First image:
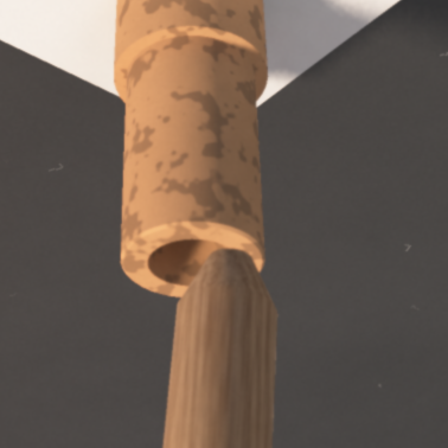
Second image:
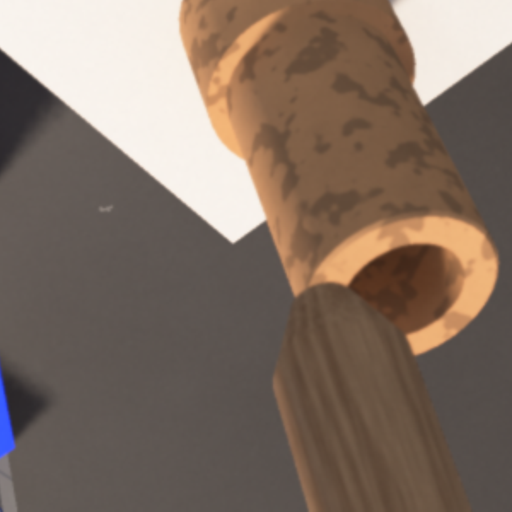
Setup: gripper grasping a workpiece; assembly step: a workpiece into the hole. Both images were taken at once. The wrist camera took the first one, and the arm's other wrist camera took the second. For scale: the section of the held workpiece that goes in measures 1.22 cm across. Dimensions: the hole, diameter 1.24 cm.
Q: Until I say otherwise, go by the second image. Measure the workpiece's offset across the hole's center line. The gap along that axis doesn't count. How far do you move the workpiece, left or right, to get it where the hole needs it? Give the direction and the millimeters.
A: 7.4 mm right

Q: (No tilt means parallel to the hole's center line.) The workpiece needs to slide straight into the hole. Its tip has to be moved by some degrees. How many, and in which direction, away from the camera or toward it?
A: 5 degrees, away from the camera.

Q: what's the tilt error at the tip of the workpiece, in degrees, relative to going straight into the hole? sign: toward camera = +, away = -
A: +5°

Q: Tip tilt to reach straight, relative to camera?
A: 5° away from the camera.

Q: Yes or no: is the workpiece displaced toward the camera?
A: Yes

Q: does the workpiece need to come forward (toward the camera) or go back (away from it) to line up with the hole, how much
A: back, 10.5 mm

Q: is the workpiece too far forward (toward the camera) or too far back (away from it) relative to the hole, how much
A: too far forward, 10.5 mm

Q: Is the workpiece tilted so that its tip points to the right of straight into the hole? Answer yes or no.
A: yes
